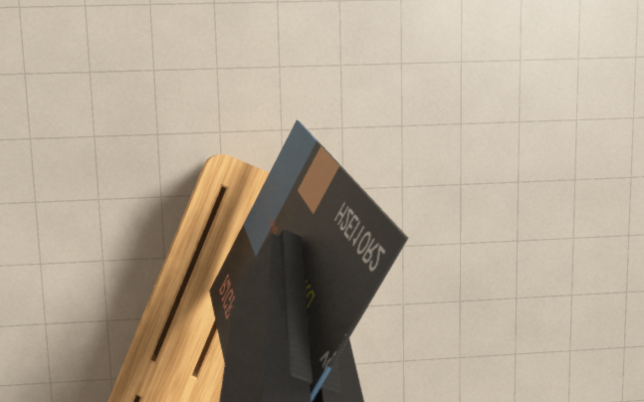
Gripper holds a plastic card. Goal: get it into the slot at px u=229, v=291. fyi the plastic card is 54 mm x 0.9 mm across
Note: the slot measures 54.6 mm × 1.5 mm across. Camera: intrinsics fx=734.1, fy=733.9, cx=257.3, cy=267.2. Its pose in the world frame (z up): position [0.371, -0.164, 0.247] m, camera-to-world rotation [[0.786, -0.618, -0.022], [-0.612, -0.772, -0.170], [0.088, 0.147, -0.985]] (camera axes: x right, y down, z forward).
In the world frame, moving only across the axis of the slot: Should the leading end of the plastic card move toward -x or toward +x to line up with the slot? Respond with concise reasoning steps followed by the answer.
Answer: Move to the right ≈ -6.0 mm, along [0.79, -0.61, 0.00]
Move toward the bottom of the picture ≈ 24.5 mm, along [-0.61, -0.79, 0.00]
x: -6.0 × 0.79 + 24.5 × -0.61 = -19.7 mm
Final answer: -x

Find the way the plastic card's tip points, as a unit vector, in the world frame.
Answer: [0.11, 0.24, -0.96]

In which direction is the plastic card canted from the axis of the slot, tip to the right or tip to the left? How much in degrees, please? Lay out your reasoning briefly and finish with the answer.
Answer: Tip at [252, 209]
50 mm back along its center line: [286, 285]
If it were straight, that would be at [272, 225]
The difference has a component of 15.4 px to the right
At about 4.73 px/mm, that's 15.4 / 4.73 = 3.3 mm
Its rear end leans asin(3.3 / 50) = 4° that way, so its tip points to the left
Final answer: 4° left

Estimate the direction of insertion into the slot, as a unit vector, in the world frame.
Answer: [0.00, 0.00, -1.00]

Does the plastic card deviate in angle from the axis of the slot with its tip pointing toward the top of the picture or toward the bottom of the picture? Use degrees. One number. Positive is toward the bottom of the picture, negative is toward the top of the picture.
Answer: -15

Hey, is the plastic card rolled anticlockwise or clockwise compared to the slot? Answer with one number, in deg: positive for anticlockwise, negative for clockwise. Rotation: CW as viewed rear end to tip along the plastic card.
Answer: -2

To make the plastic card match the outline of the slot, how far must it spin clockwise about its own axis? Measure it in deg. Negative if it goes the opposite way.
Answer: -2

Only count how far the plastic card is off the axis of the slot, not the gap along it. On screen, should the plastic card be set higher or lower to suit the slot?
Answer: lower

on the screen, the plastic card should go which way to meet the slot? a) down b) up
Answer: a

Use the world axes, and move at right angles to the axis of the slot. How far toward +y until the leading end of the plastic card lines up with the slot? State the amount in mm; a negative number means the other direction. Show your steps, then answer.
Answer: Move to the right ≈ -6.0 mm, along [0.79, -0.61, 0.00]
Move toward the bottom of the picture ≈ 24.5 mm, along [-0.61, -0.79, 0.00]
y: -6.0 × -0.61 + 24.5 × -0.79 = -15.7 mm
Final answer: -15.7

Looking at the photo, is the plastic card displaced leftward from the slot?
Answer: No

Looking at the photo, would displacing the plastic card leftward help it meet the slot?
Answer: Yes

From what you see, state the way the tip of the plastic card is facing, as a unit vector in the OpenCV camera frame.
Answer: [-0.15, -0.40, 0.91]

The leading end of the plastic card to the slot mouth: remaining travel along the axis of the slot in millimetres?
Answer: Unclear when looking along the axis: probably 0 to 20 mm. A look from the side would help.

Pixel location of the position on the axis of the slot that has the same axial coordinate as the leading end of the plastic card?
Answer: [231, 297]

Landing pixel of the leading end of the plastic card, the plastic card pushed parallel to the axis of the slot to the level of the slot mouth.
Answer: [250, 207]
